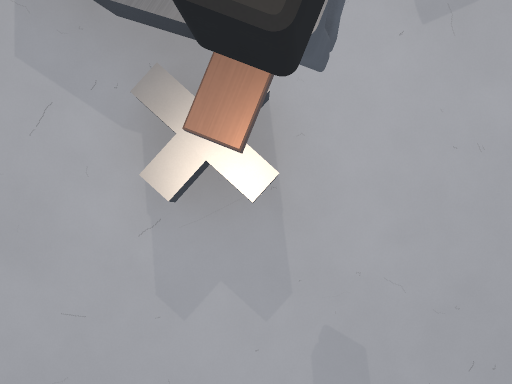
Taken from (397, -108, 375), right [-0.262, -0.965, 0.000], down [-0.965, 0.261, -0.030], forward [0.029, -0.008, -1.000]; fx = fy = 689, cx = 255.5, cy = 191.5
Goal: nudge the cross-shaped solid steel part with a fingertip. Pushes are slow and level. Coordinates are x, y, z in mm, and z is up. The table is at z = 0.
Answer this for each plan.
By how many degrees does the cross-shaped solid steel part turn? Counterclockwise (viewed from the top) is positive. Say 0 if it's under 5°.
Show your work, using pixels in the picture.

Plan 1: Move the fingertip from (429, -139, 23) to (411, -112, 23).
Center of mass: (206, 135)
Path: (298, 136) to (256, 183)
Looking along the push, its line passes 36 mm left of the center of mass.
Pushing on the left turns it clockwise.
Answer: -26
